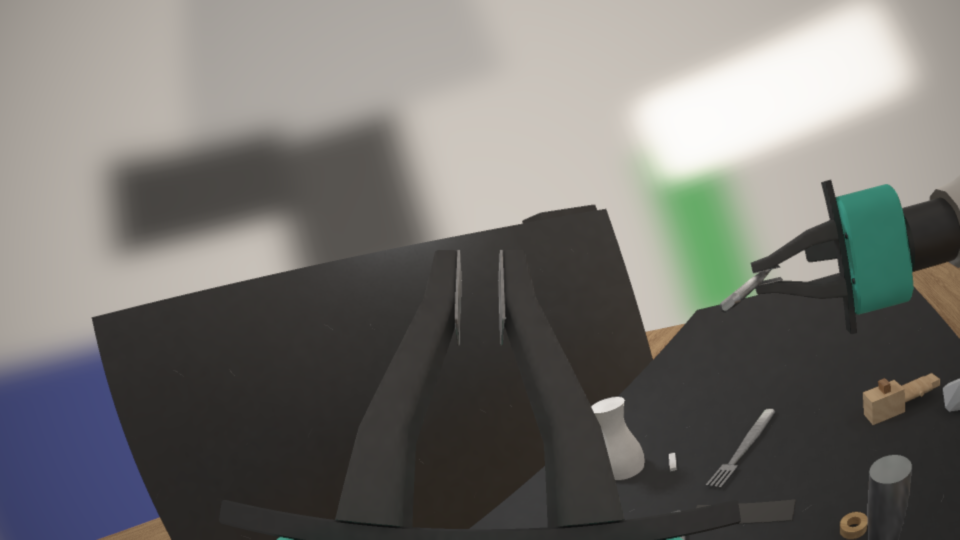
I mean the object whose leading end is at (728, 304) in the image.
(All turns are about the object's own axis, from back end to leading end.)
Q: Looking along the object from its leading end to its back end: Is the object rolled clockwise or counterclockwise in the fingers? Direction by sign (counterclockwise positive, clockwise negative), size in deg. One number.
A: 28
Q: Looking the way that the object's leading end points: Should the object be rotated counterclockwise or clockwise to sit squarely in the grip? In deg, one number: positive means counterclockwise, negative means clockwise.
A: 28
